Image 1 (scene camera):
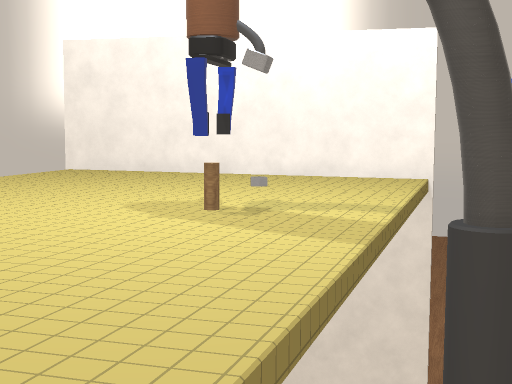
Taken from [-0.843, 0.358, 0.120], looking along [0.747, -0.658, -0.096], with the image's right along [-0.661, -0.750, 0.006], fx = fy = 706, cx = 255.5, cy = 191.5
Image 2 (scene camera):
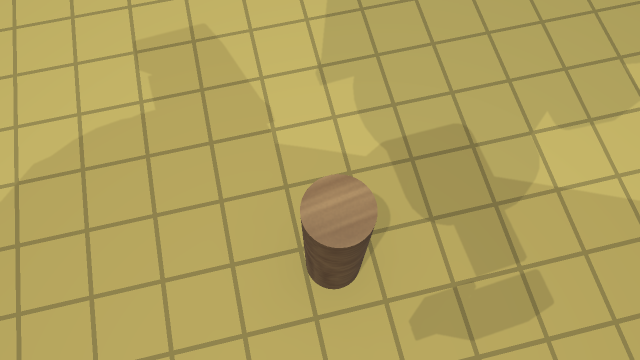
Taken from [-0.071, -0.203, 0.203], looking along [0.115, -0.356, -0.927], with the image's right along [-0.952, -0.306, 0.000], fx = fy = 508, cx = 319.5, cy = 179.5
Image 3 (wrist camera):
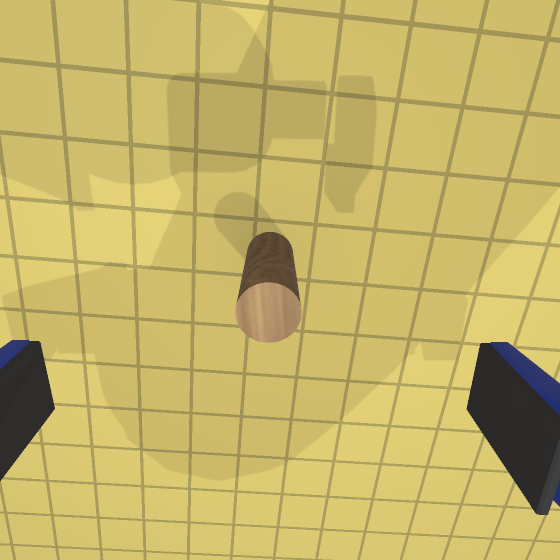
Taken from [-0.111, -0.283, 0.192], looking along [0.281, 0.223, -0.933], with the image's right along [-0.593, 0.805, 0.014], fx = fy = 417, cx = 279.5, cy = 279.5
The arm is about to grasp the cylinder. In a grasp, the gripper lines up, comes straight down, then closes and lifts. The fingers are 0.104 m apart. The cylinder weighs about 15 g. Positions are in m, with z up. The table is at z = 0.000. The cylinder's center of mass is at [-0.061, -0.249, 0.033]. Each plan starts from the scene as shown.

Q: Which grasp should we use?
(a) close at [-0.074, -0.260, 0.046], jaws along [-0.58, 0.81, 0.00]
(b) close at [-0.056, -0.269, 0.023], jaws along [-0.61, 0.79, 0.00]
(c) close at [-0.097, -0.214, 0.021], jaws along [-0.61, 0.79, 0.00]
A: (b)

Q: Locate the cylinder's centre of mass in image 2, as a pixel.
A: [335, 240]

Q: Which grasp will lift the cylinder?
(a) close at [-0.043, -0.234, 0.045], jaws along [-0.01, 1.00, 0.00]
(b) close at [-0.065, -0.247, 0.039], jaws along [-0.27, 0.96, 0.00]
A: (b)

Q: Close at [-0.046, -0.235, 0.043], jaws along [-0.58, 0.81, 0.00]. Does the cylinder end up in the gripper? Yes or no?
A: No

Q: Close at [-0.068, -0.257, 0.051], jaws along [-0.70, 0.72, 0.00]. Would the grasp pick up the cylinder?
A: Yes
